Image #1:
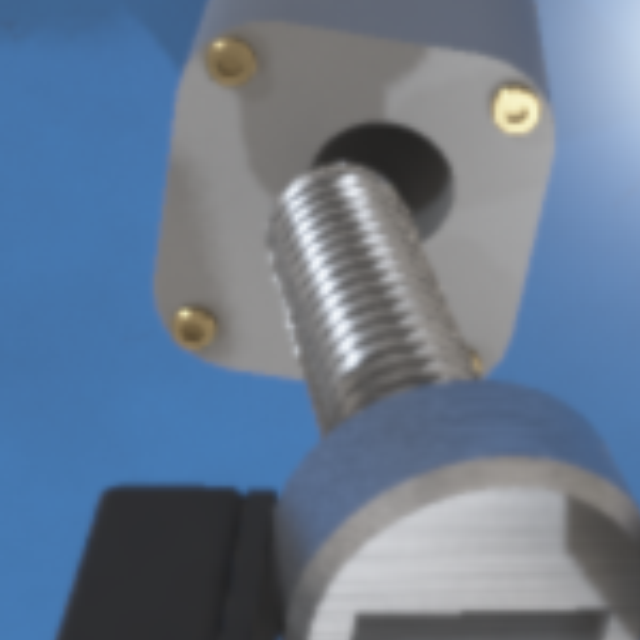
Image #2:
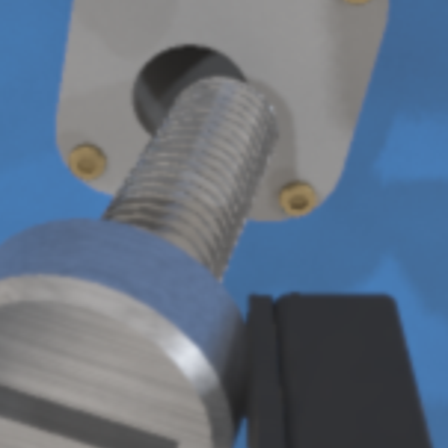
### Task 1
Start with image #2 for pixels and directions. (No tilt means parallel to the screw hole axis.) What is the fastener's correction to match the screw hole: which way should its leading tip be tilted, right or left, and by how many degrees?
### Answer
Left, 13 degrees
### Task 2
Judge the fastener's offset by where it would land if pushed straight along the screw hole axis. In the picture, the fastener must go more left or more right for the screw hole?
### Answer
More left
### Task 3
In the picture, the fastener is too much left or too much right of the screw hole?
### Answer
Too much right
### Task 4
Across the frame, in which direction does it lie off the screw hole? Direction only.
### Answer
right
